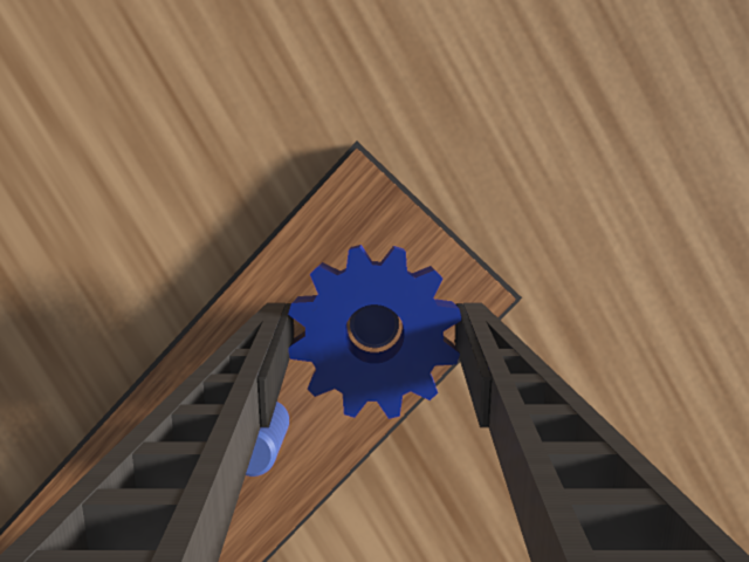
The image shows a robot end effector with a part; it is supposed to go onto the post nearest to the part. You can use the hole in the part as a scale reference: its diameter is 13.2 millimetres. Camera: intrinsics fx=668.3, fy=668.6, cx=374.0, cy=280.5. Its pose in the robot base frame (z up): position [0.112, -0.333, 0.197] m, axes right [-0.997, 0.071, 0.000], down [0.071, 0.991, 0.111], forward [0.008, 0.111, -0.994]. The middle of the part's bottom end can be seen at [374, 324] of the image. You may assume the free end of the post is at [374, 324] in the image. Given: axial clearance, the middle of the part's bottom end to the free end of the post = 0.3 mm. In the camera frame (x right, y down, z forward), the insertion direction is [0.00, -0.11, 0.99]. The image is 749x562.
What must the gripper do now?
It's lined up and straight, so push it straight on.

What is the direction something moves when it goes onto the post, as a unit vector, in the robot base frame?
[0.00, 0.00, -1.00]

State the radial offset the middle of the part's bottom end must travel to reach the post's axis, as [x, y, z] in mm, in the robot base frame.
[0.0, 0.0, 0.0]

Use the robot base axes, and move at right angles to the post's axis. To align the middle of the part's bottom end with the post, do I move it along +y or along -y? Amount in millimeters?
0.0 mm

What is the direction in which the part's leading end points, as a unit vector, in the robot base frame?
[0.00, 0.01, -1.00]
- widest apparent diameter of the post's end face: 41 px
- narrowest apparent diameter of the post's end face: 40 px
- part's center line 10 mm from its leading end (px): [374, 332]
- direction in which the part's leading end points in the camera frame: [0.00, -0.10, 0.99]
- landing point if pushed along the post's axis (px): [374, 324]
